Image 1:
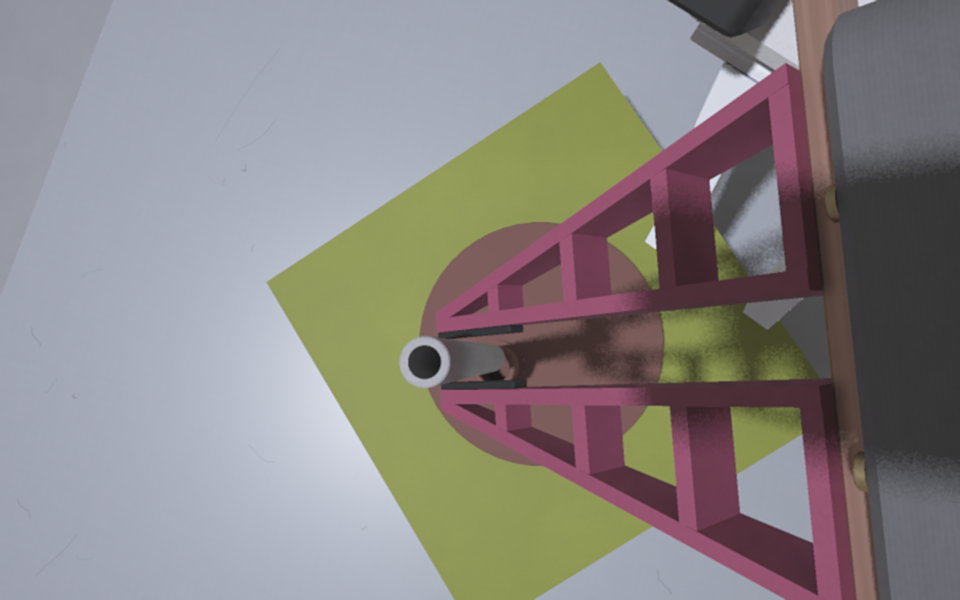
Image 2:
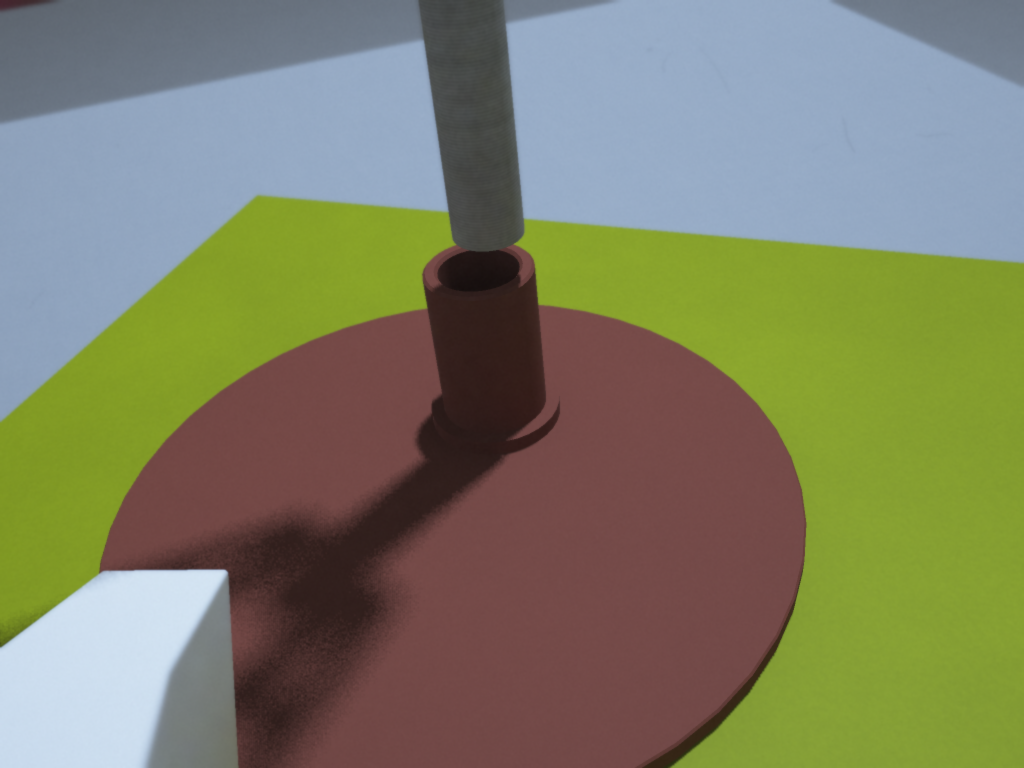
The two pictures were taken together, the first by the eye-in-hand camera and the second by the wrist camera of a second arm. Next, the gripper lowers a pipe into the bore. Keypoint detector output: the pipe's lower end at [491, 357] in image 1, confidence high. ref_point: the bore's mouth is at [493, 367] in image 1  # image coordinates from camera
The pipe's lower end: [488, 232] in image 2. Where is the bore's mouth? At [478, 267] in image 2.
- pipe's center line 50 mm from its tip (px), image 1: [473, 359]
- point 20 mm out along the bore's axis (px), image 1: [487, 368]
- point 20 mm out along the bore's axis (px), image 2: [460, 130]
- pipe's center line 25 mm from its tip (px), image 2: [466, 42]
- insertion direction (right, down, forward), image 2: [0.09, 0.78, 0.61]
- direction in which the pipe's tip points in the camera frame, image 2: [0.09, 0.78, 0.61]
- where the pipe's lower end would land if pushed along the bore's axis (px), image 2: [493, 276]
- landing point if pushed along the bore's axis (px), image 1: [493, 357]

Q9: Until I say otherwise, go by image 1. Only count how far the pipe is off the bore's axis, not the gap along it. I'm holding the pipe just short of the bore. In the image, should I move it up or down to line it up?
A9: down

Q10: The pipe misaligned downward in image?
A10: No

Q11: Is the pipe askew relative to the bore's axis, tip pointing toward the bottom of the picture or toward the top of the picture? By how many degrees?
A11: 0°
